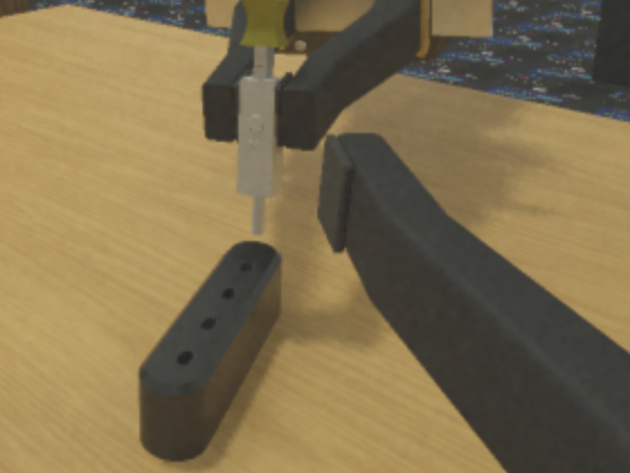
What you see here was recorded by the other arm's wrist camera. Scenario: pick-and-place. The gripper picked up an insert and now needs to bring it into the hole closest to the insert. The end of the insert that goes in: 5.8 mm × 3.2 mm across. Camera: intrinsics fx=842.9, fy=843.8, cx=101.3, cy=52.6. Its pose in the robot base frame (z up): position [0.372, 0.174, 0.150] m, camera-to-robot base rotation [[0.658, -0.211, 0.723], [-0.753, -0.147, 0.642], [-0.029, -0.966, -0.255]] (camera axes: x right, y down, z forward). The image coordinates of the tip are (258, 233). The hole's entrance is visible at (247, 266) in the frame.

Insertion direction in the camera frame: [0.03, 0.97, 0.26]
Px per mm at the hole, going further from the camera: 1.6
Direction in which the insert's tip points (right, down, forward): [-0.02, 1.00, 0.08]
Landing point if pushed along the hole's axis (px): (257, 263)

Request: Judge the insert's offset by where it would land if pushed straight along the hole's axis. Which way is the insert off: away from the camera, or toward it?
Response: away

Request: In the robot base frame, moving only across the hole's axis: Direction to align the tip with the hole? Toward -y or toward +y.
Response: +y

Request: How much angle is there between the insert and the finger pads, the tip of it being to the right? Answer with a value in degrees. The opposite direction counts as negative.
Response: 0

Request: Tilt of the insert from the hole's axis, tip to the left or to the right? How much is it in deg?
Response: Left, 1°

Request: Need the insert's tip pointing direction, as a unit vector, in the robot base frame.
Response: [-0.17, -0.08, -0.98]

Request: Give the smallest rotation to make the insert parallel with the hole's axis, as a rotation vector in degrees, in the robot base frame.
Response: [5, -10, 0]

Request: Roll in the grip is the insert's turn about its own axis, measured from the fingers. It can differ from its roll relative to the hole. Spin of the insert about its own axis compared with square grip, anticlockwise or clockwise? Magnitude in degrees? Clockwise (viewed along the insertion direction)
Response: Unclear from this view: somewhere between 48° clockwise and 6° anticlockwise. I'd look again from closer, or from another side.

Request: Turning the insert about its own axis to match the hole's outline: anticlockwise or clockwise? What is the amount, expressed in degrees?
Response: Hard to tell from this view: somewhere between 6° clockwise and 48° anticlockwise. A closer look or another angle would help.

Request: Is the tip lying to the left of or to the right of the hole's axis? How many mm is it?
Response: Right, 3.2 mm

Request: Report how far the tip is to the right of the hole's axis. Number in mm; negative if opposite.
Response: 3.2

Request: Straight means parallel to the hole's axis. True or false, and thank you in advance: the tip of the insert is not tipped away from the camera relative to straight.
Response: True

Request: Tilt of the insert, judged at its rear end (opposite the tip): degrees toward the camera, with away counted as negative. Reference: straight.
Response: -11°
